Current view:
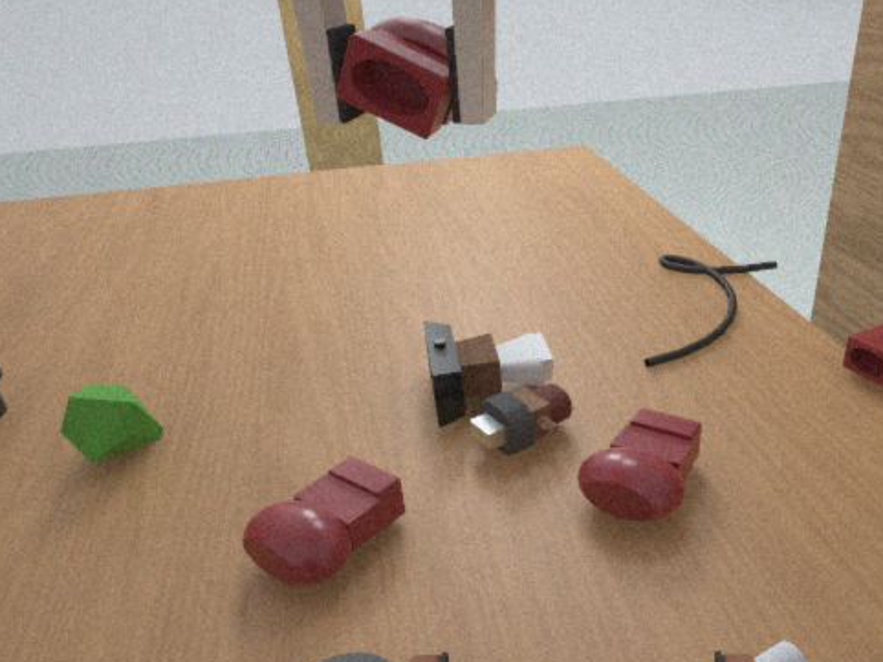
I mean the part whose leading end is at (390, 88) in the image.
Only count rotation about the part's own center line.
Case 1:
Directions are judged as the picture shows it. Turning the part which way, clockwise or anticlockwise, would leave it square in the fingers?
anticlockwise
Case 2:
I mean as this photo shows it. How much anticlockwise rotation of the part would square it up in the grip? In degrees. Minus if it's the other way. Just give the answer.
24
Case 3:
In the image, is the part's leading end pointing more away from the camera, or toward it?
toward
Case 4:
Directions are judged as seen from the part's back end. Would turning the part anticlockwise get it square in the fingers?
no
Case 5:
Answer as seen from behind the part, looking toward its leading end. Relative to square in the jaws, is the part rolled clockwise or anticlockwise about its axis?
anticlockwise
